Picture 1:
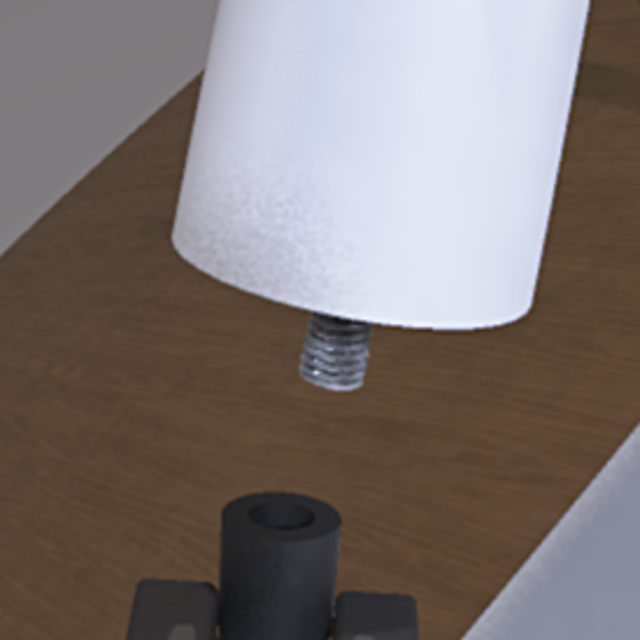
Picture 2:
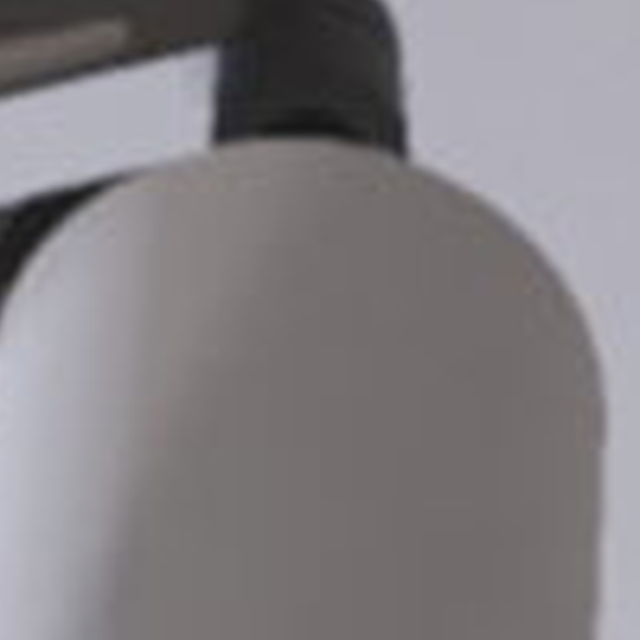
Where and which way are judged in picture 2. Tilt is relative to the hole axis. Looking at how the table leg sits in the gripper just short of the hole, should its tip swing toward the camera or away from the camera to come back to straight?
Its tip should swing 7° away from the camera.
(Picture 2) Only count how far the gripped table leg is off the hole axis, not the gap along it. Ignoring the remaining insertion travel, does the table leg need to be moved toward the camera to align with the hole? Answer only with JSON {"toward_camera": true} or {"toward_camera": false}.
{"toward_camera": true}
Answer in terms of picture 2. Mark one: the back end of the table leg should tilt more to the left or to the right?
right
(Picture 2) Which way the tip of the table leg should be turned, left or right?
It should be turned to the left.
